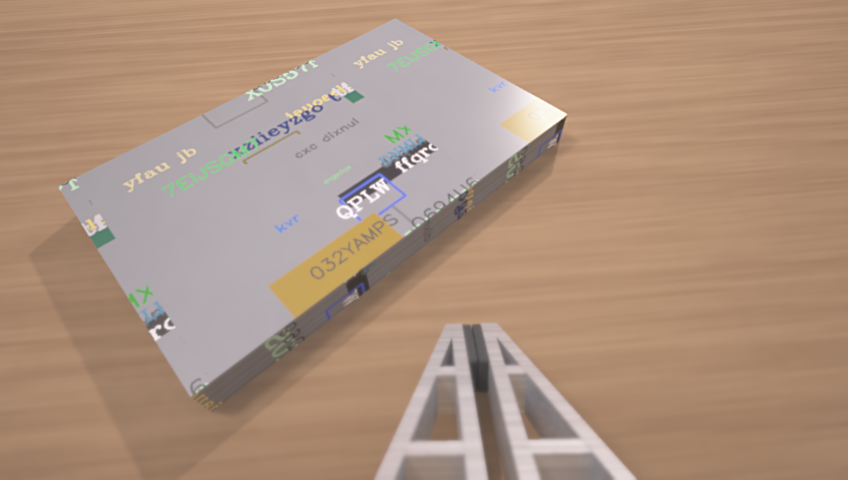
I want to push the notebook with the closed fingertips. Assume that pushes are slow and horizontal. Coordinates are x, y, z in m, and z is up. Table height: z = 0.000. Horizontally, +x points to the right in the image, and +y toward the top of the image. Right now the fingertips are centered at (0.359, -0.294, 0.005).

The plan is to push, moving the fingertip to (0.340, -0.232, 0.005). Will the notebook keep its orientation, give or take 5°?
No.

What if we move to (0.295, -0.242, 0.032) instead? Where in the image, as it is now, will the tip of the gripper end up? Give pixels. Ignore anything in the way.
(233, 125)
